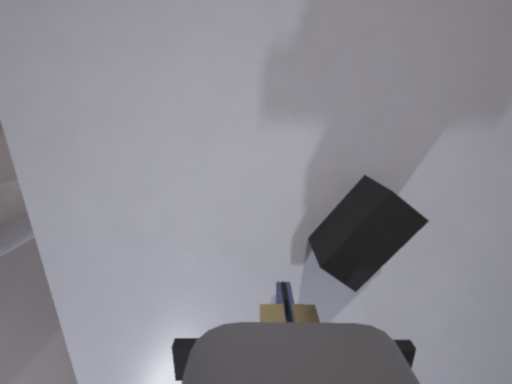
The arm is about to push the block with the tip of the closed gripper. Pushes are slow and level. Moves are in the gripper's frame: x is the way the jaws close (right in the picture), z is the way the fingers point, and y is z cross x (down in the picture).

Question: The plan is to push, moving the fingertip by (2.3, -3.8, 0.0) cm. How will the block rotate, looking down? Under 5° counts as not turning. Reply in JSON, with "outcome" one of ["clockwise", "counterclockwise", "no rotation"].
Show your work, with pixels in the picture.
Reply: The push goes from (282, 294) to (322, 242).
In the picture, it goes mostly up.
The center of mass is at (360, 230).
The push's line passes left of the center of mass.
Pushing up, left of the center of mass, turns it clockwise.
Answer: {"outcome": "clockwise"}

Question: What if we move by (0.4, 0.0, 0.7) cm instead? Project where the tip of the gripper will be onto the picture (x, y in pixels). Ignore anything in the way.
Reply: (287, 287)

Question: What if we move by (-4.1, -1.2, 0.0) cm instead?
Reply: (220, 278)

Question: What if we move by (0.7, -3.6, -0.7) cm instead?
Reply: (298, 251)
